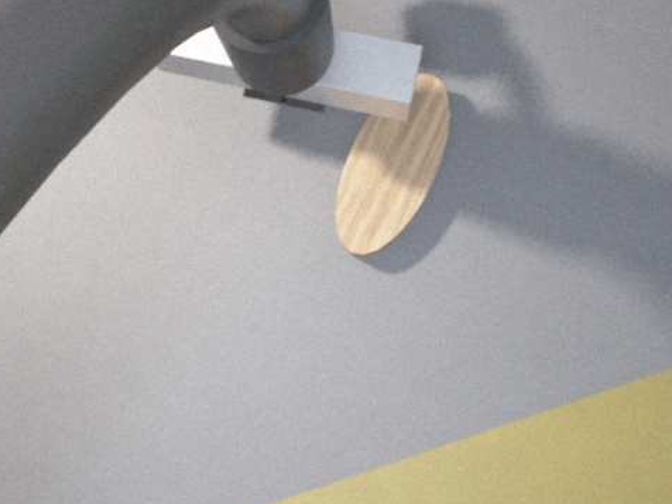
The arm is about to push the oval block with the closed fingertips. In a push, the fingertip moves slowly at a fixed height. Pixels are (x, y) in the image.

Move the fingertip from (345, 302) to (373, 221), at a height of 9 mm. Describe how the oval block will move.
It slides along with almost no turn.
